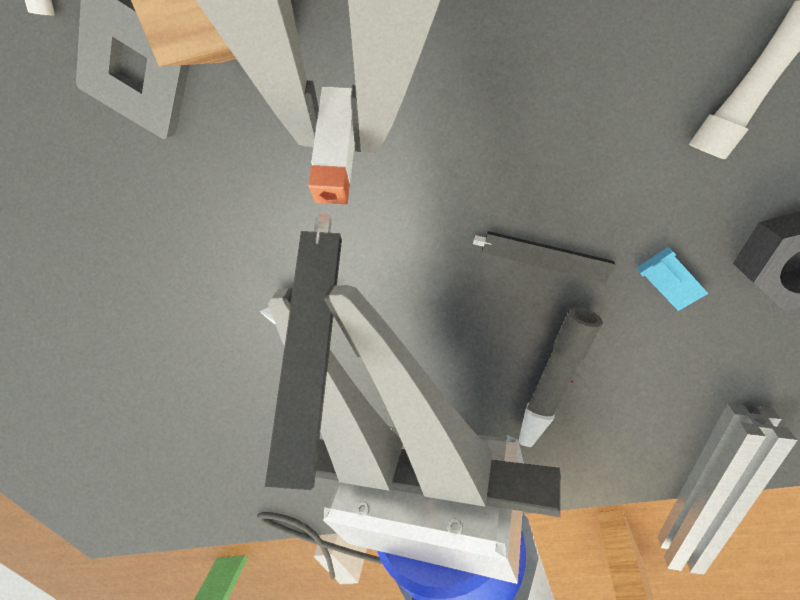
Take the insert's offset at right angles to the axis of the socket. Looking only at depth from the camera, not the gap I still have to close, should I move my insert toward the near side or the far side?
Toward the near side.
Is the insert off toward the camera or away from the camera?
away from the camera
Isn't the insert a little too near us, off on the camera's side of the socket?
No
